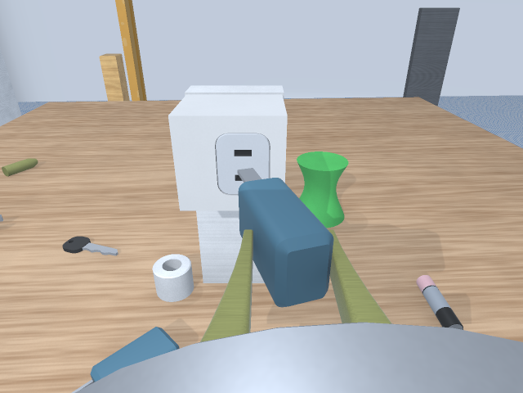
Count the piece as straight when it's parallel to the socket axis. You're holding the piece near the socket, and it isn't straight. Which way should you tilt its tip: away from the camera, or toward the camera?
toward
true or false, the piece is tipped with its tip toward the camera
false
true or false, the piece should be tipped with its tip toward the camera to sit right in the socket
true
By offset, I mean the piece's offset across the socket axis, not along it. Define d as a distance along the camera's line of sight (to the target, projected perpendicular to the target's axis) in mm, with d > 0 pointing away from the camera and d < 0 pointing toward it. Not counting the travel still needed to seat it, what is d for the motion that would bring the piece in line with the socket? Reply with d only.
3.2
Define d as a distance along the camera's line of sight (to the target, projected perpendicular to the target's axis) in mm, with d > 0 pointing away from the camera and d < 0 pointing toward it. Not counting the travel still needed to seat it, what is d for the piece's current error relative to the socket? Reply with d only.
-3.2
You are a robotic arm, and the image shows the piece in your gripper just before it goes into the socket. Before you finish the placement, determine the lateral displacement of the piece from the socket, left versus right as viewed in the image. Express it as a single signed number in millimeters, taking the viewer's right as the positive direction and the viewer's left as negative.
+1.8 mm
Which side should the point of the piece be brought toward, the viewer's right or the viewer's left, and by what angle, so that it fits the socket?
The viewer's right, 18°
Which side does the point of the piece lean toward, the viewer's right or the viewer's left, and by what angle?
The viewer's left, 18°
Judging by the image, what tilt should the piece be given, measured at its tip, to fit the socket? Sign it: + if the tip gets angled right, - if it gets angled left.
18°
